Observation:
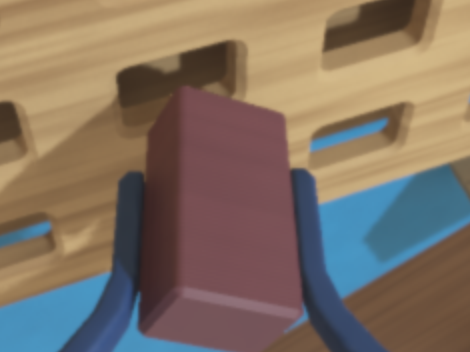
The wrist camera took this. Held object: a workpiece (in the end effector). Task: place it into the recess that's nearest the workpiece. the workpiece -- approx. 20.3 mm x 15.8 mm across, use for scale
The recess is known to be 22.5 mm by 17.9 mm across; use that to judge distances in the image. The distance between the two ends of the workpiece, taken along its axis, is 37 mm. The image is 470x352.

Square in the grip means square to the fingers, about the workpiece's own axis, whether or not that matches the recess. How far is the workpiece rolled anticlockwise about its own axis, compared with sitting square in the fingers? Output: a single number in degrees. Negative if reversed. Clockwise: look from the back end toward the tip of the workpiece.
-25
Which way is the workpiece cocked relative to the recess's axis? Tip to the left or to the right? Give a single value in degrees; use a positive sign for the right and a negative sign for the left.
18
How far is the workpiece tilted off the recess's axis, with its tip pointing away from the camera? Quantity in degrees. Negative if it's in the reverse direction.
5
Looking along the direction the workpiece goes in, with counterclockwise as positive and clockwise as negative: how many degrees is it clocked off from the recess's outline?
-25°
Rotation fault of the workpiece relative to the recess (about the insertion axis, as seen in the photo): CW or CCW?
CW
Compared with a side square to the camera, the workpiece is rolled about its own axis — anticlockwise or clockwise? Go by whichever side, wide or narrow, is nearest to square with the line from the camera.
Clockwise
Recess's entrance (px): (181, 90)
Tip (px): (215, 121)
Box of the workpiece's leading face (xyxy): [152, 84, 280, 154]
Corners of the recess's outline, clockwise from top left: (116, 75), (239, 42), (238, 104), (125, 136)
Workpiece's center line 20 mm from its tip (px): (217, 223)
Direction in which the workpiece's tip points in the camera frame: [-0.01, -0.70, 0.72]
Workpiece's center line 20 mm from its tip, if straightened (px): (257, 218)
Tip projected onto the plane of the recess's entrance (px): (199, 84)
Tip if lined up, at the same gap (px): (196, 128)
